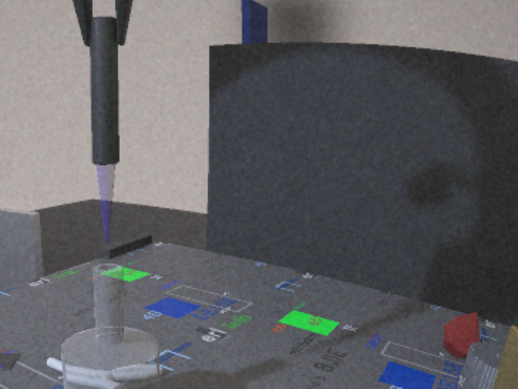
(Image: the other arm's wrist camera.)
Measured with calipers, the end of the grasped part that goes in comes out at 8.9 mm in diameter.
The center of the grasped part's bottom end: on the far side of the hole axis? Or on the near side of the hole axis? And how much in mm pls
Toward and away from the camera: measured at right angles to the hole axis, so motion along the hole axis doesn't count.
Unclear from this view: somewhere between 2 mm to the near side and 9 mm to the far side. A closer look or another angle would help.
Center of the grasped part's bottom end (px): [107, 242]
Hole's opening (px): [108, 267]
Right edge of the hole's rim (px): [118, 267]
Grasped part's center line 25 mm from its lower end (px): [106, 190]
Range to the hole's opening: 24.0 cm
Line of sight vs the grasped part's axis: 76°
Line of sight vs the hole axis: 73°
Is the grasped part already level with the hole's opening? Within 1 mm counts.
No
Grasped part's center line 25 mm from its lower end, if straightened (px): [106, 190]
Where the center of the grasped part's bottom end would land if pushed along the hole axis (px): [108, 267]
